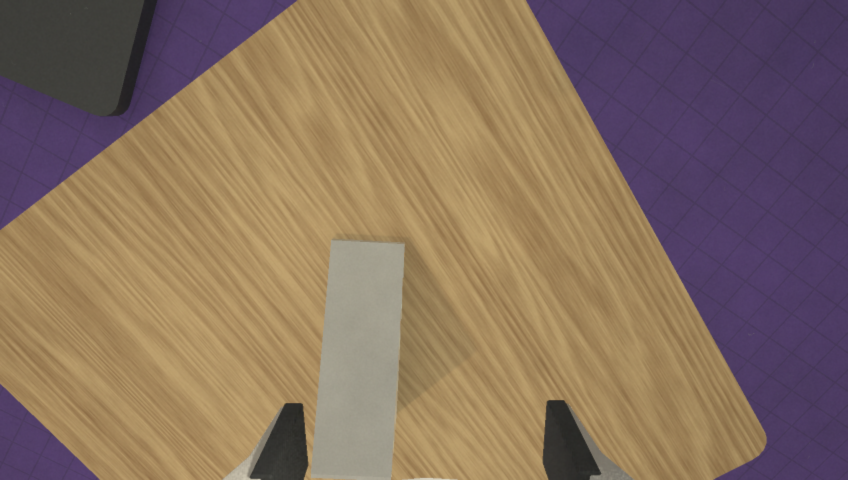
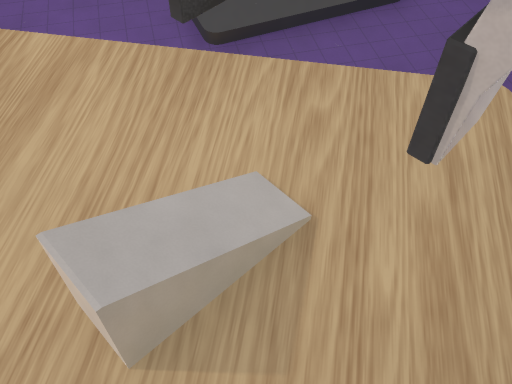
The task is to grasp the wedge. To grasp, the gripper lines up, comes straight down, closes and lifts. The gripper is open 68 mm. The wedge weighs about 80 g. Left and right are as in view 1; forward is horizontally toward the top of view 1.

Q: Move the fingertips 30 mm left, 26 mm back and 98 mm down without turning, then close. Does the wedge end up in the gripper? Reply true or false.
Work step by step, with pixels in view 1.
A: Open fingertips: [296, 348] and [431, 347]
Their height above the table: 7 mm
Way in: clear.
The fingers overlap it by 27 mm from their tips.
Width at the pads: 36 mm
Once gripped, the pads press on it head-on.
Weight: about 80 g
Center of mass: [361, 372], 8 mm horizontally from the middle of where it's gripped
The pads can hold that.
Answer: true

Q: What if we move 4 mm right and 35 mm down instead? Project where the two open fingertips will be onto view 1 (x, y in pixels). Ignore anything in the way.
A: [340, 369] and [528, 367]

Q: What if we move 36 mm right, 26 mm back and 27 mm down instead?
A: [430, 445] and [619, 442]

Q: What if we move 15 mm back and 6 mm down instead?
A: [314, 463] and [535, 460]

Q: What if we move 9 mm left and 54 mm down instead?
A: [316, 343] and [486, 341]

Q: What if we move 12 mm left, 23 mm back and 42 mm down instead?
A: [306, 412] and [481, 410]

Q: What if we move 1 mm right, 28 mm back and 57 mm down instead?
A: [346, 400] and [507, 398]
